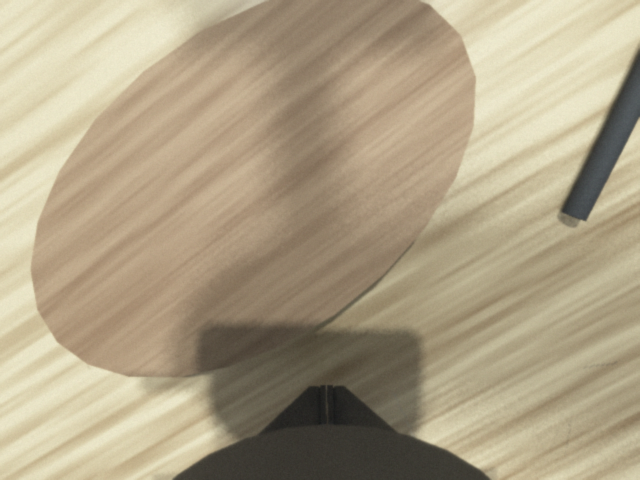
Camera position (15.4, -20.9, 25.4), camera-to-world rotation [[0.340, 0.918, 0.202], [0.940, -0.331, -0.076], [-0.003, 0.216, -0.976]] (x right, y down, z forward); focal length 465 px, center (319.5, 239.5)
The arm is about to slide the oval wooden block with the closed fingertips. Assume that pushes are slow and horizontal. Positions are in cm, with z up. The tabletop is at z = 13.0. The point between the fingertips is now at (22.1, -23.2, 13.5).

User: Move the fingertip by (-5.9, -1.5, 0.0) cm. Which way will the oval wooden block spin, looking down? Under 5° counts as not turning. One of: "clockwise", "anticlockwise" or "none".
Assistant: clockwise

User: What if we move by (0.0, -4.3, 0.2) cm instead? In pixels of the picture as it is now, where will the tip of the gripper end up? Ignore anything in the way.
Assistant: (185, 441)

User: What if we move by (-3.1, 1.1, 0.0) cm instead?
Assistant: (324, 282)

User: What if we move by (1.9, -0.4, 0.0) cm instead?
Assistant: (334, 452)
